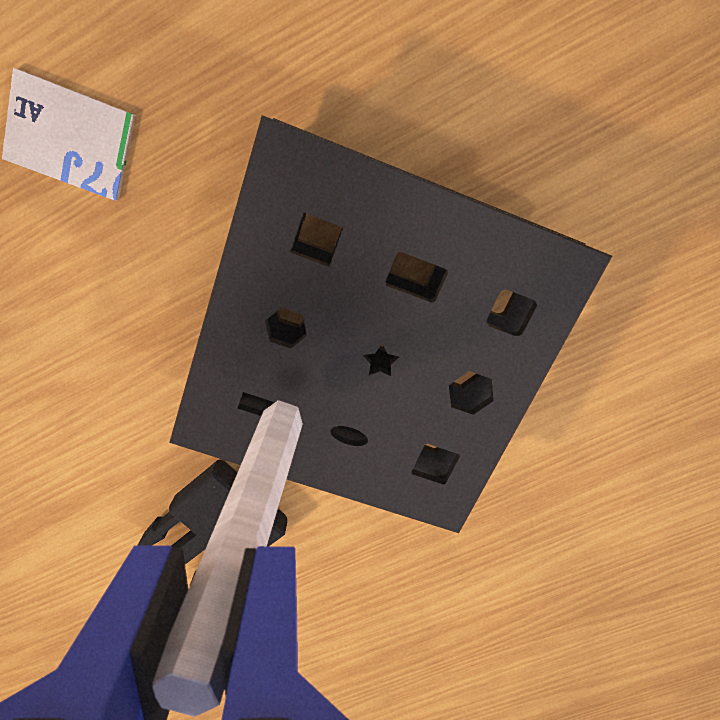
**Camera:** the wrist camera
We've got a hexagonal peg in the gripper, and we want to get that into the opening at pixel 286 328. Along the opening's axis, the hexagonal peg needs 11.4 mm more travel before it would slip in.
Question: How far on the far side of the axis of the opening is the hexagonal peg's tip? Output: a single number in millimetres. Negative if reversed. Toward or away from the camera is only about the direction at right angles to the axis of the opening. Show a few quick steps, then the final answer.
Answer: Tip at (283, 416), opening at (286, 328)
Gap along the axis ≈ 11.4 mm
Pushed straight in, it lands at (289, 396)
Its miss has a component of 64.1 px to the far side
Scale that way ≈ 3.49 px/mm
Offset = 64.1 / 3.49 = 18.4 mm
Answer: 18.4

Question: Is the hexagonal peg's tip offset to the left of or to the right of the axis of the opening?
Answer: Right

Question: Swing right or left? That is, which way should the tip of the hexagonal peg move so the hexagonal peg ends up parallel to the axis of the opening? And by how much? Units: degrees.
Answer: Left, 2°

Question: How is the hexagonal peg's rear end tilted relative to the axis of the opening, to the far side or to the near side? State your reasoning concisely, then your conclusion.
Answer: If it were straight, the hexagonal peg would be seen about 29° from end-on
It's seen about 36° from end-on
Its rear end leans 36 - 29 = 7° to the far side, so its tip points to the near side
Answer: Far side

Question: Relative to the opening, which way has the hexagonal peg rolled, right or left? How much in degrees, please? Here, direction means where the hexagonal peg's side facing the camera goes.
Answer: 0°

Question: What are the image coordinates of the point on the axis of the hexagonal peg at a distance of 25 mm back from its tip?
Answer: (259, 484)

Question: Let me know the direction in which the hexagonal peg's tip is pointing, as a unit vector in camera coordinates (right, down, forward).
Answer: [0.08, -0.46, 0.88]
